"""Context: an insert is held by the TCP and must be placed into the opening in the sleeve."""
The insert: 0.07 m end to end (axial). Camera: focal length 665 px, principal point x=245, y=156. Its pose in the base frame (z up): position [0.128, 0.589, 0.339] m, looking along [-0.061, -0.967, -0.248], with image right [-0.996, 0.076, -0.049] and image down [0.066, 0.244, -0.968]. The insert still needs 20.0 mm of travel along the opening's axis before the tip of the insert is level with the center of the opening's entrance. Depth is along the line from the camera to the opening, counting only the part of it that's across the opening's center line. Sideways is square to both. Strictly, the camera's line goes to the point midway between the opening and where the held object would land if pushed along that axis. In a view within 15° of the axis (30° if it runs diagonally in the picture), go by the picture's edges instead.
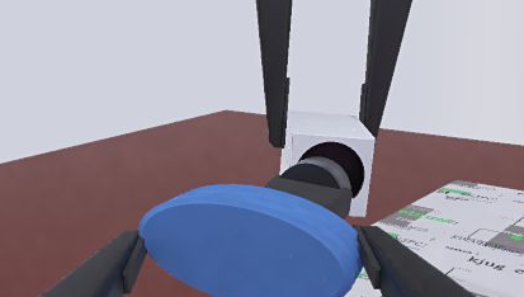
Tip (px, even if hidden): x=318, y=189
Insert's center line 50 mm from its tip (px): x=267, y=230
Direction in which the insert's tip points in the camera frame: [0.34, -0.15, 0.93]
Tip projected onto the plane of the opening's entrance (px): x=312, y=171
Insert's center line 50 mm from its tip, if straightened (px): x=341, y=252
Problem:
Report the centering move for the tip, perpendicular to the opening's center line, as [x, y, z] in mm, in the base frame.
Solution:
[-5.6, 0.5, -1.7]
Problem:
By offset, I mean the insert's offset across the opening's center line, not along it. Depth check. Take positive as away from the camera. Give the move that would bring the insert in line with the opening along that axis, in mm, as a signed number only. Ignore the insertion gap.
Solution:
+3.5
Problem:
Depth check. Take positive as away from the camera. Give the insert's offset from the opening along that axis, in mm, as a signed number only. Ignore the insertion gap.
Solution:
-3.5
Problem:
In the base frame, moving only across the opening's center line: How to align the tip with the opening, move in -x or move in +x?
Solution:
-x
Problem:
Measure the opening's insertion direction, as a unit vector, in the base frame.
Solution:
[-0.08, -1.00, -0.01]
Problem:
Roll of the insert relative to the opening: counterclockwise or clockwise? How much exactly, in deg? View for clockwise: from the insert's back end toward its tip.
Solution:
Clockwise, 2°
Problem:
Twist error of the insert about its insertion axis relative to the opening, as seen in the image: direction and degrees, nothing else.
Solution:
clockwise 2°
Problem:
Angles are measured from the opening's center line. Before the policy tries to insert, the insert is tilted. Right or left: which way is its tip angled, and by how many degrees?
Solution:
Right, 16 degrees
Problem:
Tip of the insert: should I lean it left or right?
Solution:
Left.
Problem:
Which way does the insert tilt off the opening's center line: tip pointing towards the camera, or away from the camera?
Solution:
Away
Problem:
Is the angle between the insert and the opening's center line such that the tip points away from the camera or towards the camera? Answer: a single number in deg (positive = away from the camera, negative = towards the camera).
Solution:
12
